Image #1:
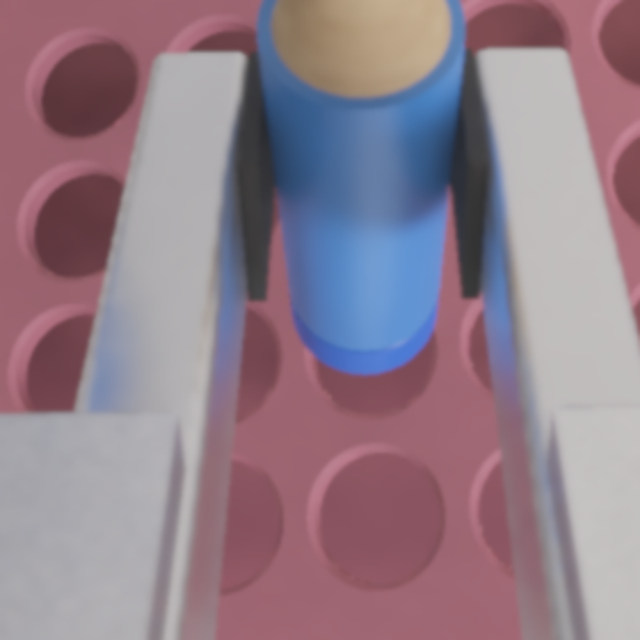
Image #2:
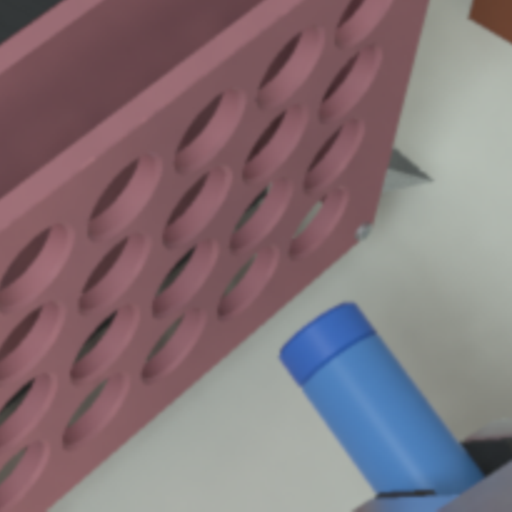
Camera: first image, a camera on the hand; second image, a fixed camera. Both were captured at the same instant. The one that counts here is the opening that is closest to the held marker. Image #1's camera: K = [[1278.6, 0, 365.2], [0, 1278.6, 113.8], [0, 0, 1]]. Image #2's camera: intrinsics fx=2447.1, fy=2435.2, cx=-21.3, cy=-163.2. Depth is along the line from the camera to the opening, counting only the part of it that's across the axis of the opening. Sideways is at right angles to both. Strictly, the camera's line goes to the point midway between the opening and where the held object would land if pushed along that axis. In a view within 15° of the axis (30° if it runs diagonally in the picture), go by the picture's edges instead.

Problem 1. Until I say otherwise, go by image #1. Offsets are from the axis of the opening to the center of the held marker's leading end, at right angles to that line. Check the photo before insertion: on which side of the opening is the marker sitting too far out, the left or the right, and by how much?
The right, 5.0 mm
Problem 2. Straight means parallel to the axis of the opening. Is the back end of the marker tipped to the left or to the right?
right
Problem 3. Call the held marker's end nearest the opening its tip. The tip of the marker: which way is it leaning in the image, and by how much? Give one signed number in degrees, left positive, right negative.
9°
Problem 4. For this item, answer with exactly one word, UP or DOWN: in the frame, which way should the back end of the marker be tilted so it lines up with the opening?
DOWN
